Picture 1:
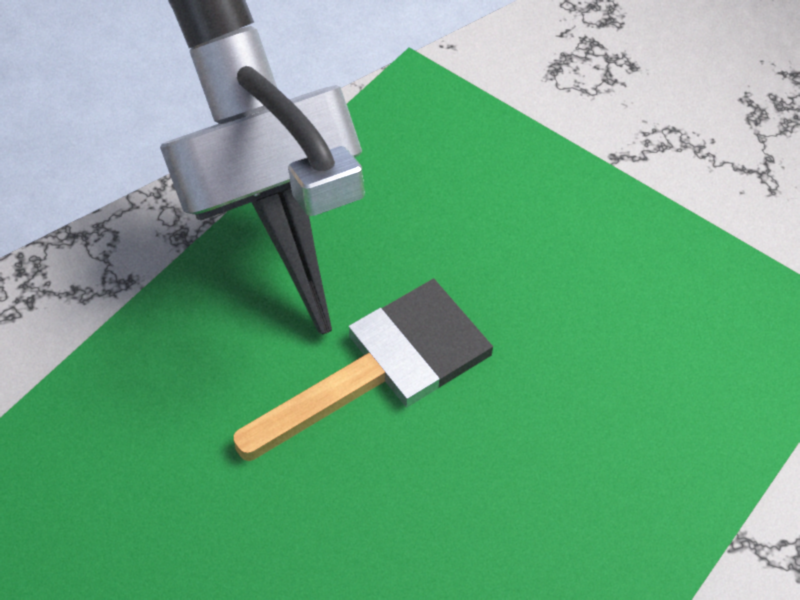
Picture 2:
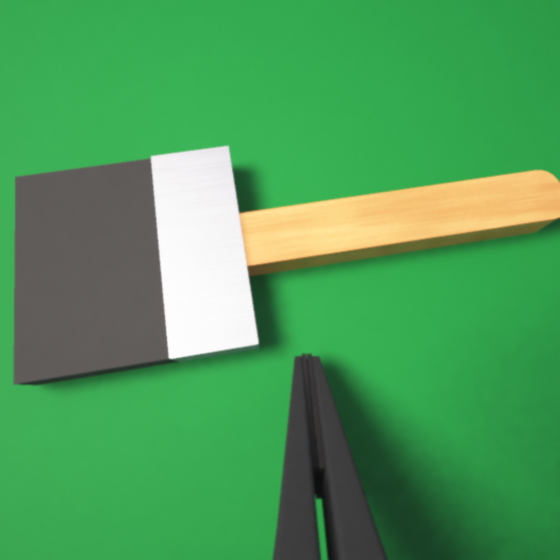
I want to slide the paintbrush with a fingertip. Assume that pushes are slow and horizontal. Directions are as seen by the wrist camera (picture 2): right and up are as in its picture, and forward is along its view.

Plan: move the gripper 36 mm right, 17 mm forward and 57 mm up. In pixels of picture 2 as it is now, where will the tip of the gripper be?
(405, 196)

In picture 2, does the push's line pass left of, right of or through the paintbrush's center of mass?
Right of it

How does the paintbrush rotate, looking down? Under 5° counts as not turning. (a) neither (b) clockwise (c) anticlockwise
c

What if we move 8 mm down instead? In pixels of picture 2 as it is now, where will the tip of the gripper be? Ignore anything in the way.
(305, 395)
